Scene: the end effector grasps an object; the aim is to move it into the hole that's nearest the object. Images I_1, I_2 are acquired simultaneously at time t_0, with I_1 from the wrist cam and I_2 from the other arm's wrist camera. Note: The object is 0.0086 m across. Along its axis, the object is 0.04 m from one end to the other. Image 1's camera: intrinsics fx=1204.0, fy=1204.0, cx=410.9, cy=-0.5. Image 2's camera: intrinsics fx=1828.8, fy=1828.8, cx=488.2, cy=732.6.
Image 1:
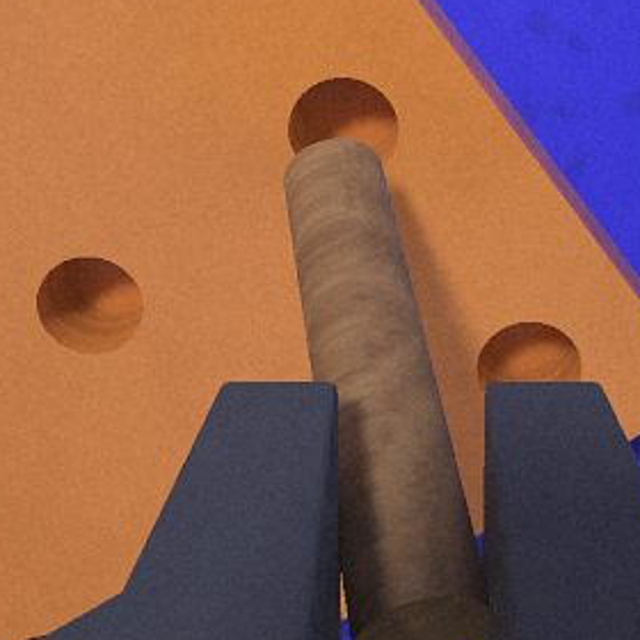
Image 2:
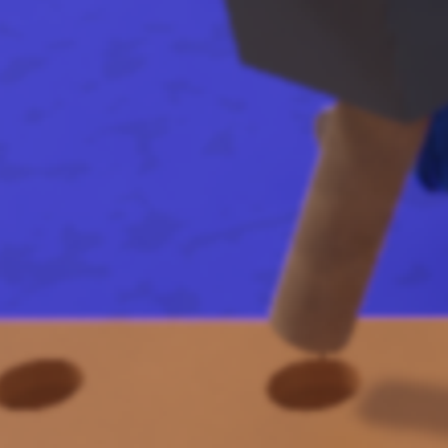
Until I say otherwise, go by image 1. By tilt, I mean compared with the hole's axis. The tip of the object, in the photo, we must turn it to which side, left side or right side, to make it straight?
right
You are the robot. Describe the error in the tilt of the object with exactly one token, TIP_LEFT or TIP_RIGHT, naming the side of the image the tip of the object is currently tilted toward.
TIP_LEFT
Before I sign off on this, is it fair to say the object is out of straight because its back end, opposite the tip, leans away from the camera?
Yes
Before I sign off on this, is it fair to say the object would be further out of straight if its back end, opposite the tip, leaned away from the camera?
Yes
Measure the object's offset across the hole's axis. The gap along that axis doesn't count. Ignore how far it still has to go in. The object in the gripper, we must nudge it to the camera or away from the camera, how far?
To the camera, 1.5 mm.
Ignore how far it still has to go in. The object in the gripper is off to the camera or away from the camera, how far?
Away from the camera, 1.5 mm.
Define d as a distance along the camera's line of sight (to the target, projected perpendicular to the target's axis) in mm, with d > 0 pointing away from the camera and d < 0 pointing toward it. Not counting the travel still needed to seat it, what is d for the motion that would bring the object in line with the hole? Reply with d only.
-1.5
